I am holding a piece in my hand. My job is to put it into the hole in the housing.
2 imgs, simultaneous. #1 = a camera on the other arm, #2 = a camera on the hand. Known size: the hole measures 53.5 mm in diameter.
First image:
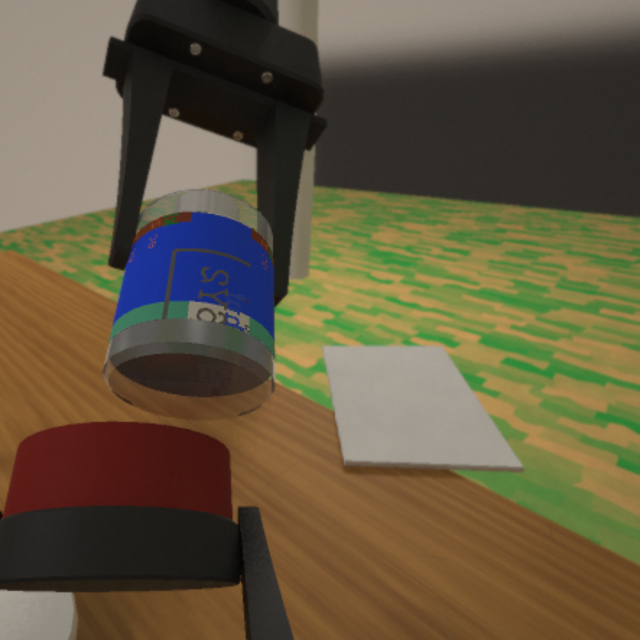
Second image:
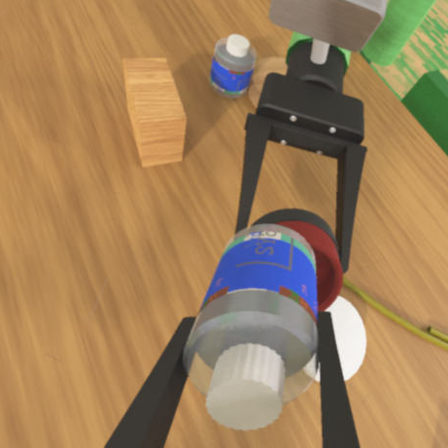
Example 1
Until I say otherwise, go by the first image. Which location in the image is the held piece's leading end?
[187, 391]
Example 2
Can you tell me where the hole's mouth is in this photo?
[126, 455]
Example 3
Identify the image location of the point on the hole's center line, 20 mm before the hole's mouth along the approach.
[132, 392]
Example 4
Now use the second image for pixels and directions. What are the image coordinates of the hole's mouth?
[291, 283]
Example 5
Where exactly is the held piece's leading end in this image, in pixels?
[269, 261]
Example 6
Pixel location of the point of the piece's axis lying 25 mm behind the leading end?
[263, 297]
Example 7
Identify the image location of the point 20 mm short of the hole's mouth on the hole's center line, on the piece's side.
[293, 310]
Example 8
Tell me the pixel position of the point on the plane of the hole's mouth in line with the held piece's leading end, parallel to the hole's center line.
[269, 248]
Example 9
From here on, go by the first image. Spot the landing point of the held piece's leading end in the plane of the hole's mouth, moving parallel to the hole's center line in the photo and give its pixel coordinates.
[187, 432]
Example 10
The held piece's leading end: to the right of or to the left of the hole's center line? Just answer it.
right
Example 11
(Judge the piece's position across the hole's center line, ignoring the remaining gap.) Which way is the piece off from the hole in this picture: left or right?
right
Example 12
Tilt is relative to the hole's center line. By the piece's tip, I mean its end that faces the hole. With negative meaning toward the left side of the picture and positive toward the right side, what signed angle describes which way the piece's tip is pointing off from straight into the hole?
-5°
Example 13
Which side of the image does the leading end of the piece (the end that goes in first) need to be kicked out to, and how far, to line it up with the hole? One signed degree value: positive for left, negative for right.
-5°
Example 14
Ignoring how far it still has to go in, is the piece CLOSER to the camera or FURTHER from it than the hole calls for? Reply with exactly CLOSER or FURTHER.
CLOSER
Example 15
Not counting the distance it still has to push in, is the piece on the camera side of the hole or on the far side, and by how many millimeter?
On the camera side, 23.1 mm.
